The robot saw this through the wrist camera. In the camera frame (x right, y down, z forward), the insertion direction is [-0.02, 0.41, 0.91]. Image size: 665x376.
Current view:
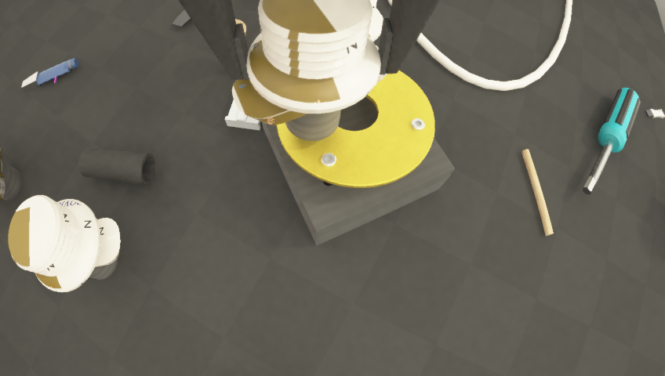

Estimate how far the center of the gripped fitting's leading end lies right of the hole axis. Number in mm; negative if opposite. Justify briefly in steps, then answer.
Leading end at [312, 119], hole at [353, 109]
Gap along the axis ≈ 5.8 mm
Pushed straight in, it lands at [312, 127]
Its miss has a component of 40.0 px left
Scale that way ≈ 2.43 px/mm
Offset = 40.0 / 2.43 = 16.5 mm
Answer: -16.5
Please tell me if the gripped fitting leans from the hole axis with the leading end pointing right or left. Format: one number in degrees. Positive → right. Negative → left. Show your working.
Leading end at [312, 119]
50 mm back along its center line: [315, 20]
If it were straight, that would be at [307, 17]
The difference has a component of 8.0 px right
At about 3.56 px/mm, that's 8.0 / 3.56 = 2.2 mm
Its rear end leans asin(2.2 / 50) = 3° that way, so its leading end points left
Answer: -3
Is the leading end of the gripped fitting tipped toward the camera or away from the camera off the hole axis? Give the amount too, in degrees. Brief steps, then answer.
If it were straight, the gripped fitting would be seen about 36° from end-on
It's seen about 35° from end-on
Its rear end leans 36 - 35 = 1° toward the camera, so its leading end points away from the camera
Answer: Away, 1 deg
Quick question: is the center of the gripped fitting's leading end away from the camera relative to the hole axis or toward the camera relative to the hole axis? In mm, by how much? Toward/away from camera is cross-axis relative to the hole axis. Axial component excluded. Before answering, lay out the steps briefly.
Leading end at [312, 119], hole at [353, 109]
Gap along the axis ≈ 5.8 mm
Pushed straight in, it lands at [312, 127]
Its miss has a component of 18.8 px toward the camera
Scale that way ≈ 1.94 px/mm
Offset = 18.8 / 1.94 = 9.7 mm
Answer: Toward, 9.7 mm
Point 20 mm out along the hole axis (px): [356, 77]
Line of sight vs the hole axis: 38 deg
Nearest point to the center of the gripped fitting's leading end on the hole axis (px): [354, 101]
